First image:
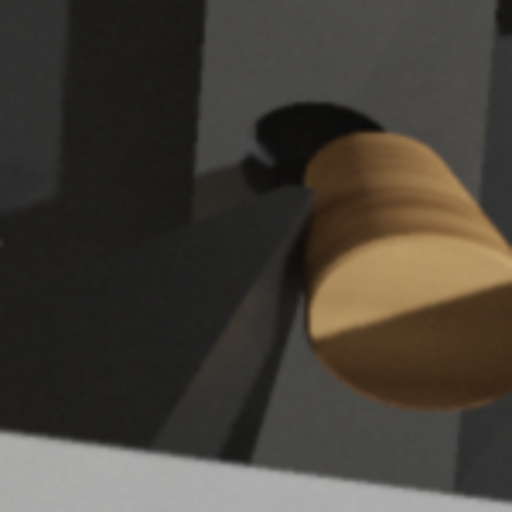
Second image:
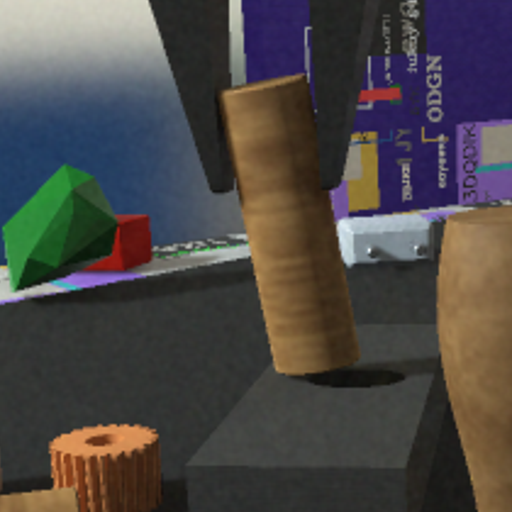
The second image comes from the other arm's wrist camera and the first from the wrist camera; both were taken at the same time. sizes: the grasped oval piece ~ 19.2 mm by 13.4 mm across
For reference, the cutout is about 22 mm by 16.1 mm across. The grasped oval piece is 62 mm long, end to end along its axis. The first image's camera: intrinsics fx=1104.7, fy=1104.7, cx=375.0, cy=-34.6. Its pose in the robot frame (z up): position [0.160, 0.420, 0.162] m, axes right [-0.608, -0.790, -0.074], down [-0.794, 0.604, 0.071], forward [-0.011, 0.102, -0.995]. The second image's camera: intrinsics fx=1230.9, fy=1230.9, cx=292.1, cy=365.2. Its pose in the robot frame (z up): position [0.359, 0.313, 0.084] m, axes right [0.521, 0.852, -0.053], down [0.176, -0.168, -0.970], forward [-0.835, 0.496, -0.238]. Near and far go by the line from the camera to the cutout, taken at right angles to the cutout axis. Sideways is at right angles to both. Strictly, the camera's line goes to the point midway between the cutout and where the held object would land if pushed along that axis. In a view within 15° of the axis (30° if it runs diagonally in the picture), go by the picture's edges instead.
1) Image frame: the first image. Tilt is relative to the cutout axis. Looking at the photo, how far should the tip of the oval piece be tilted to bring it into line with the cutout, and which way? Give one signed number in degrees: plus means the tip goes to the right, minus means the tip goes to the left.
5.3°
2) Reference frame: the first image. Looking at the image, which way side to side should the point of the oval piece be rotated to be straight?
Right
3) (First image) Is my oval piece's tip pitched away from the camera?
Yes.
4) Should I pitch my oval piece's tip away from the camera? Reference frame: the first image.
No.
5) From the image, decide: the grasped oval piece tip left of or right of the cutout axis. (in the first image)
right
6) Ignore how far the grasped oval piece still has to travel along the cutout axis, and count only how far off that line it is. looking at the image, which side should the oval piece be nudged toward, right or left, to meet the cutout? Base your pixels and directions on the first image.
left
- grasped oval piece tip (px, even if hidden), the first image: x=378, y=183
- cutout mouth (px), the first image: x=319, y=161
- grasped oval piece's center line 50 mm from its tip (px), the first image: x=415, y=284
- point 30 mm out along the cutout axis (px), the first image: x=284, y=229
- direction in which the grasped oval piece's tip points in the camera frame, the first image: [-0.06, 0.02, 1.00]
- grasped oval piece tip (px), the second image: x=318, y=364
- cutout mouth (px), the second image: x=355, y=378
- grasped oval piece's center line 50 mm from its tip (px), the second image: x=272, y=139
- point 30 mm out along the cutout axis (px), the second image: x=350, y=241
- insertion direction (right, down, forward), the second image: [0.05, 0.97, 0.24]
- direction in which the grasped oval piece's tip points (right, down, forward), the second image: [0.19, 0.93, 0.31]
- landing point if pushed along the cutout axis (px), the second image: x=318, y=376
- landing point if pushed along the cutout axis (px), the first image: x=380, y=177
